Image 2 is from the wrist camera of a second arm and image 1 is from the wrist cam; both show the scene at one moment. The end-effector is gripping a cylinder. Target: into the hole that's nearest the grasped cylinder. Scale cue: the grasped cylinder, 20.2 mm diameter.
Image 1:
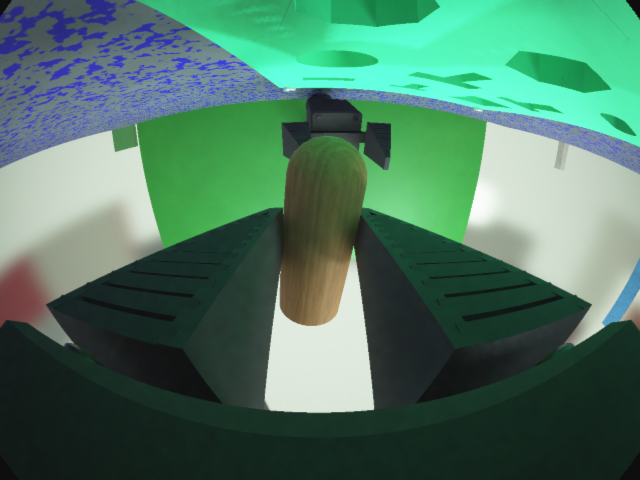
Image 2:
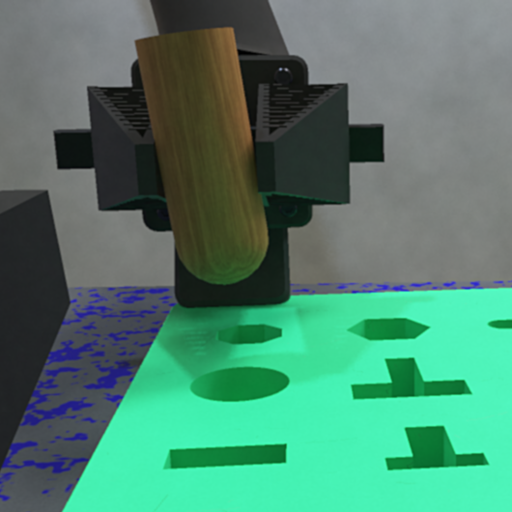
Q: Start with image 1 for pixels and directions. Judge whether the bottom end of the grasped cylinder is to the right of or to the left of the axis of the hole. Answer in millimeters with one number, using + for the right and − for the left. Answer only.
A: -1
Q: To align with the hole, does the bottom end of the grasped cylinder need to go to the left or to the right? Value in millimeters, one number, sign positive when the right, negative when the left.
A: 1
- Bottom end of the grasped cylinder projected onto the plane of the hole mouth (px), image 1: [332, 52]
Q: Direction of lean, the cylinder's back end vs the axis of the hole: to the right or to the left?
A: Left
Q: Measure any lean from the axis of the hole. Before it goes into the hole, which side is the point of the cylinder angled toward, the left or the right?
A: It's angled toward the right.
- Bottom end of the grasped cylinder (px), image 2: [229, 281]
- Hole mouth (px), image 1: [337, 60]
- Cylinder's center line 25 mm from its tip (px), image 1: [319, 229]
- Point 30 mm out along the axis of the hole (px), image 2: [232, 249]
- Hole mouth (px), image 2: [240, 383]
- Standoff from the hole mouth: 21 mm
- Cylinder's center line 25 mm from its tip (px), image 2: [209, 170]
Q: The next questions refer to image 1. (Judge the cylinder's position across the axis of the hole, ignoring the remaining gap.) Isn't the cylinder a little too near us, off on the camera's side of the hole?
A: Yes
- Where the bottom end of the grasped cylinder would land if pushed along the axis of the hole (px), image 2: [234, 370]
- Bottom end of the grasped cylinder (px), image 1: [332, 137]
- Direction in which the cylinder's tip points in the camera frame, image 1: [0.12, -0.87, -0.48]
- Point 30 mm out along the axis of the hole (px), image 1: [335, 166]
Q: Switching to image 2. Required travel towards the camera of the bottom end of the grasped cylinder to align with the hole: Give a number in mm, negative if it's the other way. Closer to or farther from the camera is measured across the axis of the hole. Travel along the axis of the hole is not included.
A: 9
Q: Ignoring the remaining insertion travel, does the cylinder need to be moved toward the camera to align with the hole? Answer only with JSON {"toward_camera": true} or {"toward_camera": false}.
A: {"toward_camera": true}
